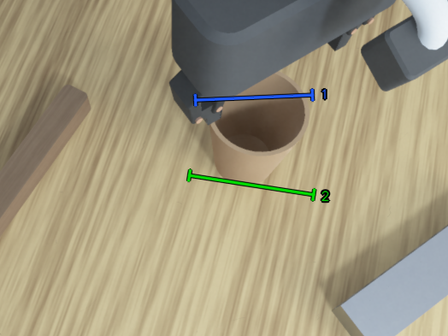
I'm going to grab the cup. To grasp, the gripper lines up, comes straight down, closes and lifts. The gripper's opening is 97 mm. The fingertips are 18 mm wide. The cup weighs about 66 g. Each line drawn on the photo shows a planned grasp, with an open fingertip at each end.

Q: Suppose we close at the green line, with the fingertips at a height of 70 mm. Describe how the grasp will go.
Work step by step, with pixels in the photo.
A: Open fingertips: (189, 175) and (313, 194)
Way in: clear.
Between the pads: nothing. They close 6 mm to the side of it.
Answer: The fingers miss it, and close on air.
